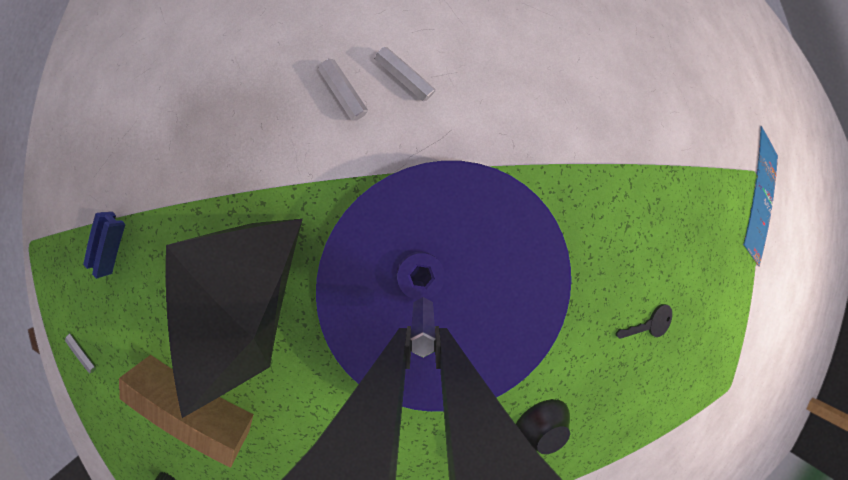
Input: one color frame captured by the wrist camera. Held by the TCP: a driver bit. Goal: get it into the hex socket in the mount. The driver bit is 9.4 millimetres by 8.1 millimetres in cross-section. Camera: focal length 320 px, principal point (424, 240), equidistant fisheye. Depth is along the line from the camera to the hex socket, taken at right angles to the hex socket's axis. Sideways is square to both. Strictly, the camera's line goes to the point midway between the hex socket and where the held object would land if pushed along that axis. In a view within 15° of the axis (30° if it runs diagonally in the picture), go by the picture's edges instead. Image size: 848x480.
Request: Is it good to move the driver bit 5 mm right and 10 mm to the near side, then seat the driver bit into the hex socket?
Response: Not yet. Tilt the driver bit's rear end 8 degrees right, pivoting on its leading end. Roll it 20 degrees counterclockwise, as seen from its rear end. Then make that move, and push it straight in.
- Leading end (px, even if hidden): (423, 306)
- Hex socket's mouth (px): (421, 277)
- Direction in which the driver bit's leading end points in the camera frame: [0.00, -0.17, 0.98]
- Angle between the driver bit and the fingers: 0 degrees
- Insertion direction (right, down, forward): [-0.13, -0.11, 0.99]

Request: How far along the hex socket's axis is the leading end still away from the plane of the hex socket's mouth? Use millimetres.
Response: Hard to tell when looking along the axis: about 4 to 19 mm. A look from the side would help.
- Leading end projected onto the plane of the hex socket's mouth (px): (421, 301)
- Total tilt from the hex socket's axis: 8 degrees
